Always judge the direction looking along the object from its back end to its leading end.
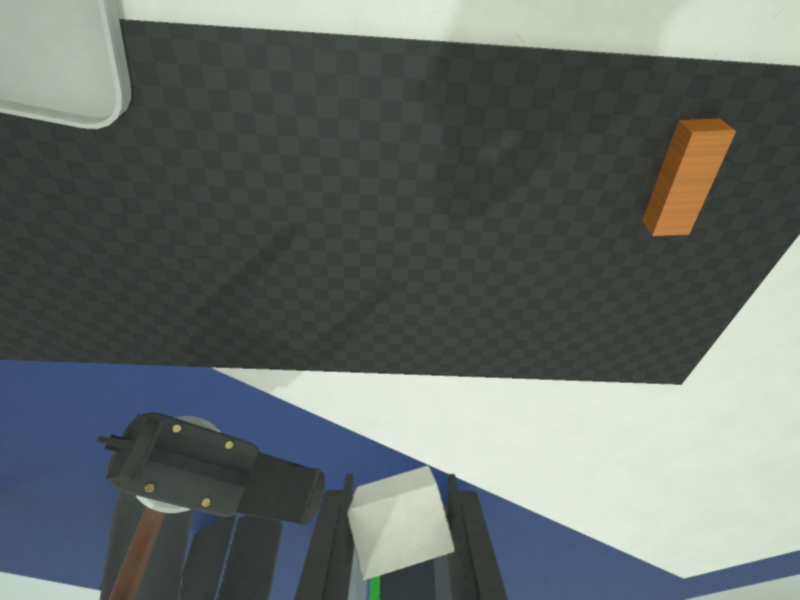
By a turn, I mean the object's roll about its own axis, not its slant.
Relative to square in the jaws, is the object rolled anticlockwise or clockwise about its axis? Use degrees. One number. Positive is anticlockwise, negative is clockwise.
16.2
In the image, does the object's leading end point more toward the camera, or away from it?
Away
